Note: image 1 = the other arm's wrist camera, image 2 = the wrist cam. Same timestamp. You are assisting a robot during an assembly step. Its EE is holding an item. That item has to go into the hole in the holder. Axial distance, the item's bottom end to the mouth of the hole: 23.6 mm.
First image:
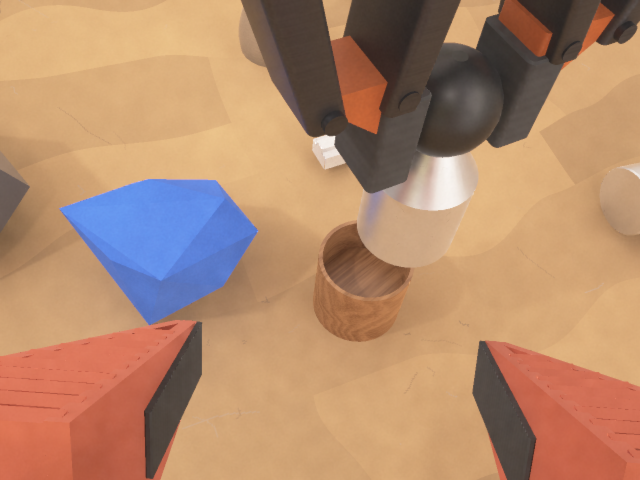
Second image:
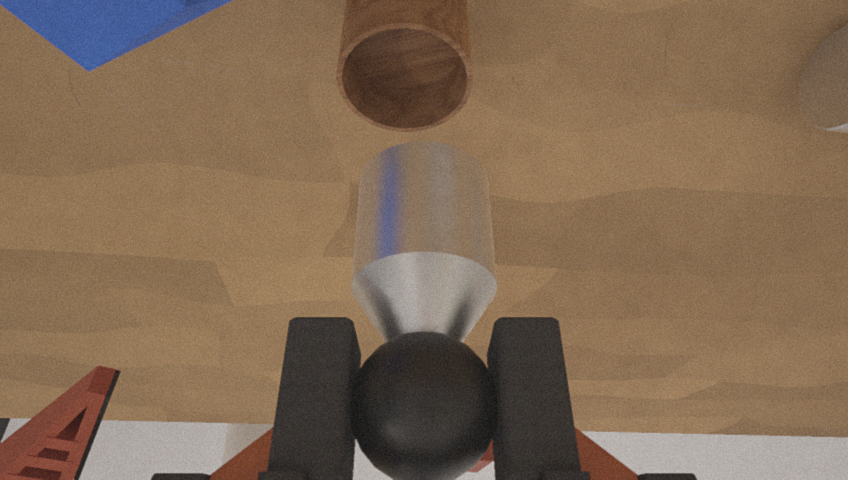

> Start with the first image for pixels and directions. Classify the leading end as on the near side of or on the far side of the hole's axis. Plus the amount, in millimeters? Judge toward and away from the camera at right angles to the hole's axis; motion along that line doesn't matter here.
near side, 2.3 mm

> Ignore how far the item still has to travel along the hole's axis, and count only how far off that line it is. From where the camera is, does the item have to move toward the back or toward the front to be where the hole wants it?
back
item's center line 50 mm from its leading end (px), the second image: (424, 423)

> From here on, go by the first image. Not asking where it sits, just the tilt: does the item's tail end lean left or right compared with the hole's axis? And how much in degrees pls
0°

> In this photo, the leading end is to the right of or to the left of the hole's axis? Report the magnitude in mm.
right, 8.1 mm

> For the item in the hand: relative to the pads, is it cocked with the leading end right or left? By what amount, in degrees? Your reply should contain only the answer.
0°
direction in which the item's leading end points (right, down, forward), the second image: [0.00, -0.83, 0.56]
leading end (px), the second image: (424, 184)
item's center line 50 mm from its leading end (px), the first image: (448, 91)
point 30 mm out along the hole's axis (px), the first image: (381, 199)
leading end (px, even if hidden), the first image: (404, 227)
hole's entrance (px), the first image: (366, 258)
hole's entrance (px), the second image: (404, 82)
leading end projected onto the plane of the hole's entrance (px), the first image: (390, 271)
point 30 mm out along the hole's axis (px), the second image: (401, 185)
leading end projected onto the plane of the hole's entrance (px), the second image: (424, 107)
